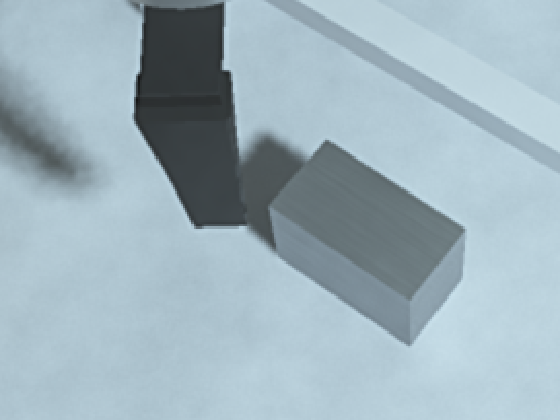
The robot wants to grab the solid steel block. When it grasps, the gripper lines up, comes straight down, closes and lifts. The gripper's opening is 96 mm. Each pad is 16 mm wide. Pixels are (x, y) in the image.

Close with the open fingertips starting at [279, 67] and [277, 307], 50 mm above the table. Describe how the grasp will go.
The fingers miss it, and close on air.
